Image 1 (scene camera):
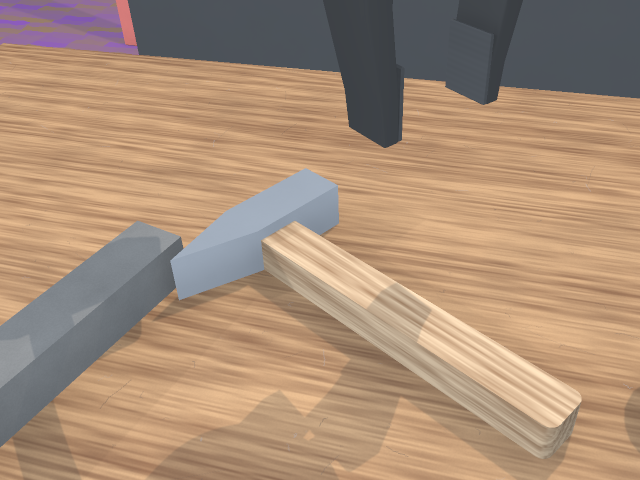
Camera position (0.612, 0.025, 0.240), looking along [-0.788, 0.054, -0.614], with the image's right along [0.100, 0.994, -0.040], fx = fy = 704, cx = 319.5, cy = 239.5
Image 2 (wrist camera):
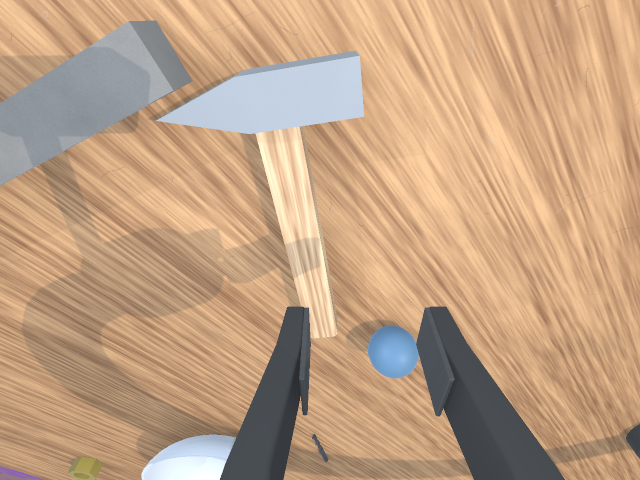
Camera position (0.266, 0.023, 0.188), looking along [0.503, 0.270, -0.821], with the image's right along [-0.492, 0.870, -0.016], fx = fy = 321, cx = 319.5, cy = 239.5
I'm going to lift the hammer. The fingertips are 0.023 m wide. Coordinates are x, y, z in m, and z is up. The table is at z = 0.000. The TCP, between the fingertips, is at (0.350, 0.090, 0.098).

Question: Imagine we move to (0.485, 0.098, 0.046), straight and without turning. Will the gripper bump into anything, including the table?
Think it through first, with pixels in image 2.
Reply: Path of the gripper's tip: (364, 326) to (267, 376)
Height above the table: 0.098 m to 0.046 m
Nothing is in the way.
Answer: No.

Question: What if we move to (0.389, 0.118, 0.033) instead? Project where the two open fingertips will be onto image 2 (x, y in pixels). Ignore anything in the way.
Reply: (322, 297) and (391, 297)

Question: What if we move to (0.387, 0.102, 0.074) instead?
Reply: (298, 337) and (382, 337)

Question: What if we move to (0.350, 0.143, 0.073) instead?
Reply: (398, 322) and (486, 322)

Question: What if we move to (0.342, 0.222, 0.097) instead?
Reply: (538, 401) and (628, 402)

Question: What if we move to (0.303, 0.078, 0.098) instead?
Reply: (343, 233) and (481, 233)

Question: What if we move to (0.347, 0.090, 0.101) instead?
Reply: (312, 327) and (425, 327)

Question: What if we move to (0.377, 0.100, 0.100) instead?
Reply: (301, 370) and (400, 370)

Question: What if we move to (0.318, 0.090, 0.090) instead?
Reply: (349, 264) and (468, 263)
